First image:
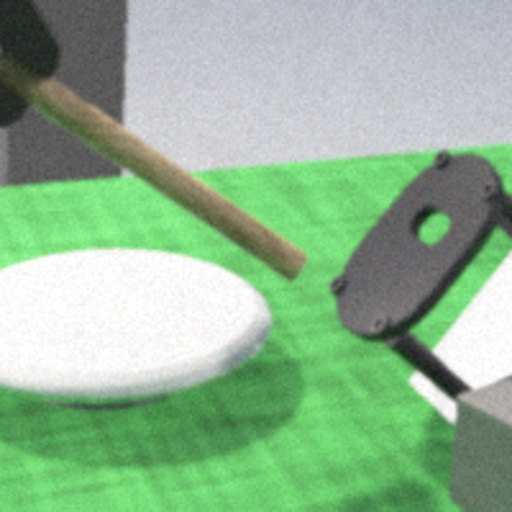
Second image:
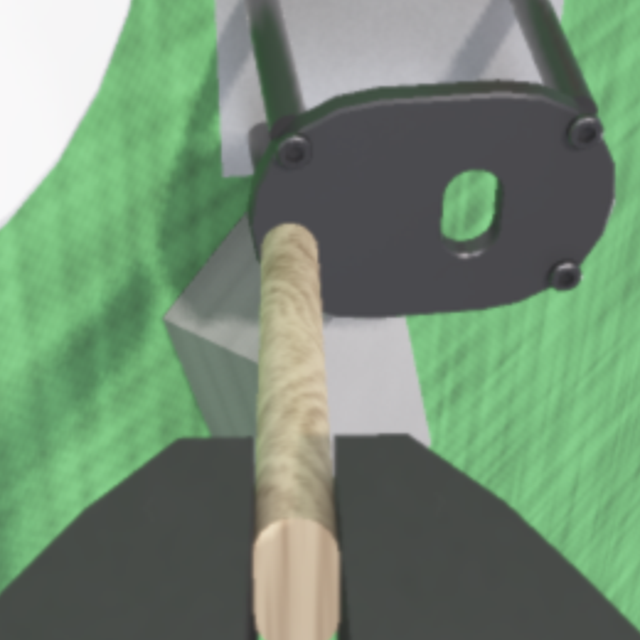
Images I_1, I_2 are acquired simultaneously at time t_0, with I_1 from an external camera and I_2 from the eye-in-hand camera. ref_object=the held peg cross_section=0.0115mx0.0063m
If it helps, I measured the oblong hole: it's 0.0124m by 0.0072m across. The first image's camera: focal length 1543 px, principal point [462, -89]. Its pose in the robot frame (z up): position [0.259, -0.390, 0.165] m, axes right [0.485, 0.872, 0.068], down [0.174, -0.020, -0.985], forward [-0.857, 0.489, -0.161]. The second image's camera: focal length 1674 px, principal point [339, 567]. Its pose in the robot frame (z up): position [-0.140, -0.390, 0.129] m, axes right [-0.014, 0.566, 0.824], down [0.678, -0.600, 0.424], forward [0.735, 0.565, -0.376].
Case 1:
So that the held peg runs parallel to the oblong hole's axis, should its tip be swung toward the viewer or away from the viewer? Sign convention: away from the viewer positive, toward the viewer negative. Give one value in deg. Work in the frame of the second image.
-20
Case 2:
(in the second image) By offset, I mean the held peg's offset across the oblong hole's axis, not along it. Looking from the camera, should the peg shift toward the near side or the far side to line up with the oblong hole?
Far side
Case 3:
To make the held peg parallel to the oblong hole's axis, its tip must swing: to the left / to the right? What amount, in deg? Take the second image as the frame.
1° left
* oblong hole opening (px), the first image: [429, 224]
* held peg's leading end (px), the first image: [296, 266]
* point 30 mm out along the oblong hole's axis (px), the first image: [340, 142]
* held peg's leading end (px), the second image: [289, 273]
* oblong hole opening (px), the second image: [471, 214]
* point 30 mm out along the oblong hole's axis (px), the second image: [522, 371]
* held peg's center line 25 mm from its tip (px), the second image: [291, 350]
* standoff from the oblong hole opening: 16 mm
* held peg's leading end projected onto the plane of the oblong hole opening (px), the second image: [274, 194]
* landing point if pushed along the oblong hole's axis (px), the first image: [344, 306]
